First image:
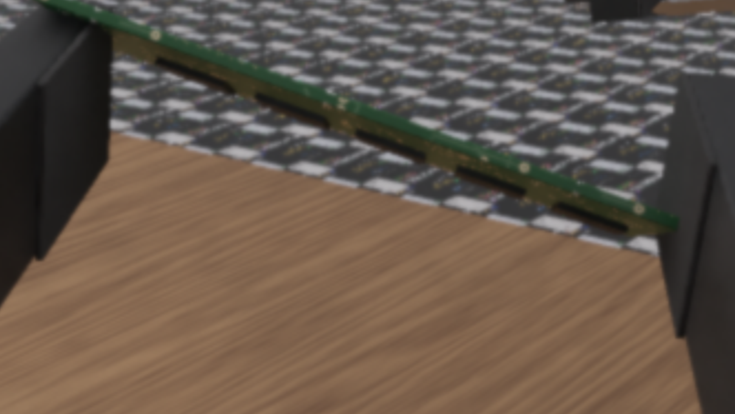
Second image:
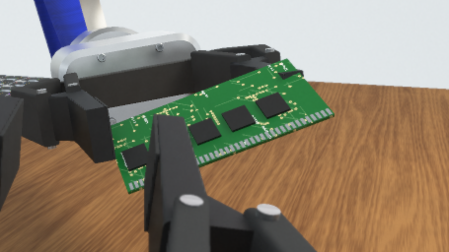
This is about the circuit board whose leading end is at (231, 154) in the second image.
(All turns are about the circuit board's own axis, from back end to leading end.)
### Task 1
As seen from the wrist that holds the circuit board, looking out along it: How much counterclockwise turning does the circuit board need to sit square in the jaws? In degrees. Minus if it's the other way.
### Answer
+13

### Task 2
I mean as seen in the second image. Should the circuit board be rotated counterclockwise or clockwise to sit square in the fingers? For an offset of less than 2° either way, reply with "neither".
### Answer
Clockwise

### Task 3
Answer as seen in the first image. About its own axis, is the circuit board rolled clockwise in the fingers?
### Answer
Yes
